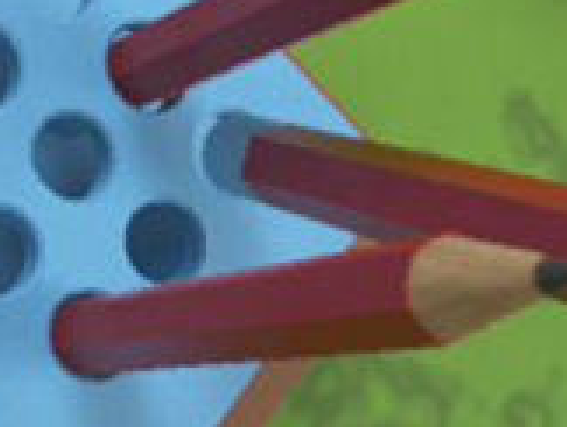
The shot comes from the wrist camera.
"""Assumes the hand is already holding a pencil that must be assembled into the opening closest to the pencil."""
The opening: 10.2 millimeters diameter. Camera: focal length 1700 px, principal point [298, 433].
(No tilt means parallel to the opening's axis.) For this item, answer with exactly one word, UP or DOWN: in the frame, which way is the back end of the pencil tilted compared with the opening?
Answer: DOWN
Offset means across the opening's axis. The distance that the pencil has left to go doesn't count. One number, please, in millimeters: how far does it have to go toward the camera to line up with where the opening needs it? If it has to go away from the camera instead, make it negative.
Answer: -4 mm
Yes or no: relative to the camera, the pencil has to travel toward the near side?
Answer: No
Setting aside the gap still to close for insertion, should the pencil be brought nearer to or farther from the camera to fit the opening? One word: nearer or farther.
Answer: farther
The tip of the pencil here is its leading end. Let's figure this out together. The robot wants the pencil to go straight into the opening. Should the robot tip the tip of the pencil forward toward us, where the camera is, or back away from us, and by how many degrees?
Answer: Forward toward us, 8.3 degrees.
